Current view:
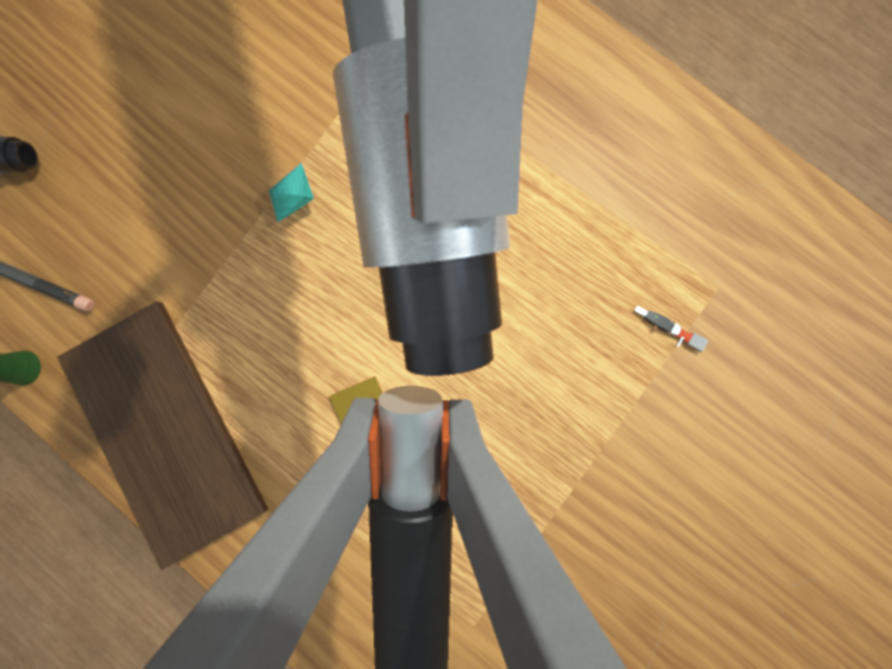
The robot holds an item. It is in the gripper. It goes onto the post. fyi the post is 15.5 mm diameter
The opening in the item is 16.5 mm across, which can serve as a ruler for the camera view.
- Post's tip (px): (410, 398)
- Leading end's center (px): (449, 362)
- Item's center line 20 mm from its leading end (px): (439, 277)
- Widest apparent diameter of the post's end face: 64 px
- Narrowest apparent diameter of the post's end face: 29 px
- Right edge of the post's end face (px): (442, 399)
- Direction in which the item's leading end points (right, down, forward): [0.13, 0.97, 0.22]
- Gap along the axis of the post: 9.8 mm
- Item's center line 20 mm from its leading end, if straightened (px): (451, 278)
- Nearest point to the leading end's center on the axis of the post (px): (410, 361)
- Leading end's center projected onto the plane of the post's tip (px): (448, 400)
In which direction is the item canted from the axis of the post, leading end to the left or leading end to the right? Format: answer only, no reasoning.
Right
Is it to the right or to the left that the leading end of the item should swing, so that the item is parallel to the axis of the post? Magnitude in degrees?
8° left
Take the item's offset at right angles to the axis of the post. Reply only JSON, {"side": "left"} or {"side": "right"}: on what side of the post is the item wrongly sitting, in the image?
{"side": "right"}
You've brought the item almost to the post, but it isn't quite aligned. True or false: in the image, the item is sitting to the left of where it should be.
False
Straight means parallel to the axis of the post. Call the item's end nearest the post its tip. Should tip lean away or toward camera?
away
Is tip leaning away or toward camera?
toward
